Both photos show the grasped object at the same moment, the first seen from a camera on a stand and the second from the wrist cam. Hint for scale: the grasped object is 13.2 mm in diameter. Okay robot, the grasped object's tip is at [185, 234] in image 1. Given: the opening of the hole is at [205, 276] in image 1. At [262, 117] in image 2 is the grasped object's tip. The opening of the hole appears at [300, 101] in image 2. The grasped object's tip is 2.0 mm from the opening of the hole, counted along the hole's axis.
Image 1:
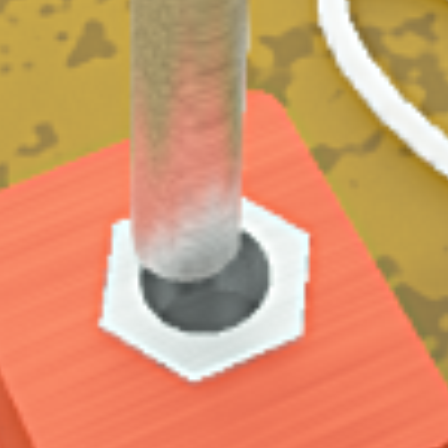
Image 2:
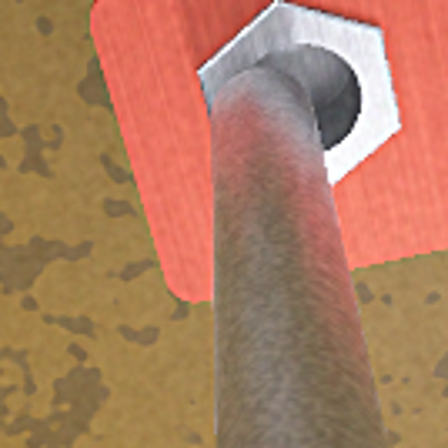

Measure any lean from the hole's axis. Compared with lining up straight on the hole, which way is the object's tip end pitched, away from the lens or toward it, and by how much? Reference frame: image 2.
Away from the lens, 4°

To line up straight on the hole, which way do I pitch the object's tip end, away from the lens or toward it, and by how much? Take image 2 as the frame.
Toward the lens, 4°

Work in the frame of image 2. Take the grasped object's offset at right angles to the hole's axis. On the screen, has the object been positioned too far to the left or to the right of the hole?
It has been positioned too far to the left.

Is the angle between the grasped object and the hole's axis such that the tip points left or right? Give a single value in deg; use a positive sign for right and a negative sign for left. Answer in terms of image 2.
-1
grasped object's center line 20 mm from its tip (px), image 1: [187, 130]
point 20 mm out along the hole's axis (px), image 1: [195, 175]
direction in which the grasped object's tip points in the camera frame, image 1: [-0.02, 0.77, 0.64]
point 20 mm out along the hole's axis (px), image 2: [311, 166]
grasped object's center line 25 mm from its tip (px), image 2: [270, 189]
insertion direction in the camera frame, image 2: [0.00, -0.41, 0.91]
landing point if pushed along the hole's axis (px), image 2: [261, 111]
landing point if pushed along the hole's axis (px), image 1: [186, 244]
